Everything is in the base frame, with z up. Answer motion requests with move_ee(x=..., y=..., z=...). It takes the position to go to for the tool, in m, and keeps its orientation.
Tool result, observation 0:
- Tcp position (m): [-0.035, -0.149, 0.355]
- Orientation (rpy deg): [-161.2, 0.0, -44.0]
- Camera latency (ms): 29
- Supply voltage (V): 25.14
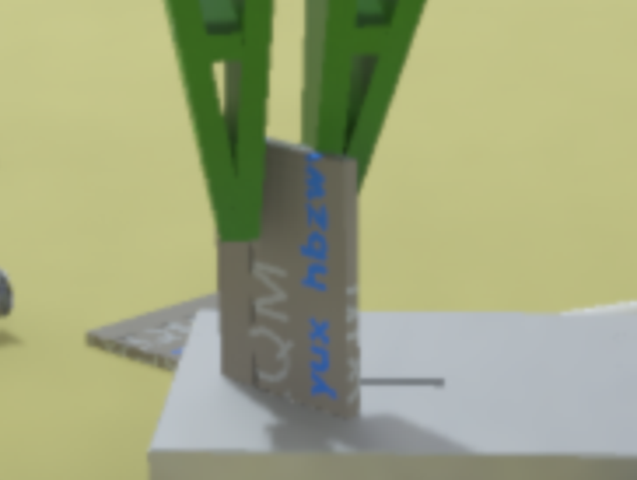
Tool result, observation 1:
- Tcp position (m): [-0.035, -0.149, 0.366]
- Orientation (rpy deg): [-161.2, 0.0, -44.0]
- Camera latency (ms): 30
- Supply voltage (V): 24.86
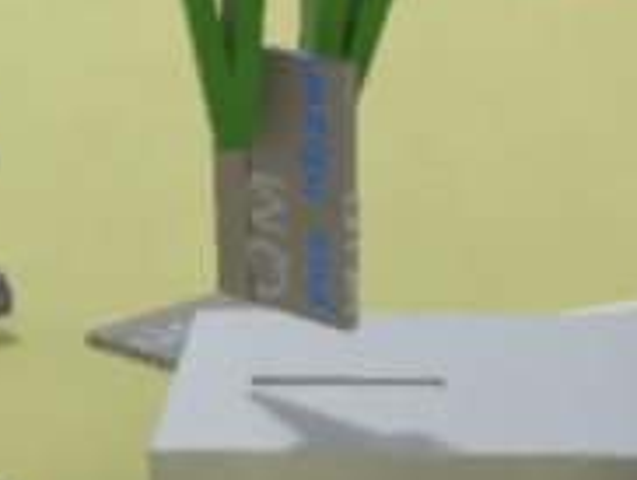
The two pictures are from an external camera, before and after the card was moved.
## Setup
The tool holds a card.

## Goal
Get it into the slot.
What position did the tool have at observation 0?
[-0.035, -0.149, 0.355]
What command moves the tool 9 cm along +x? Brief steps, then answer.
Now at [-0.035, -0.149, 0.366]
Move by [0.090, 0.000, 0.000]
x: -0.035 + 0.090 = 0.055
y: -0.149 + 0.000 = -0.149
z: 0.366 + 0.000 = 0.366
Final answer: move_ee(x=0.055, y=-0.149, z=0.366)
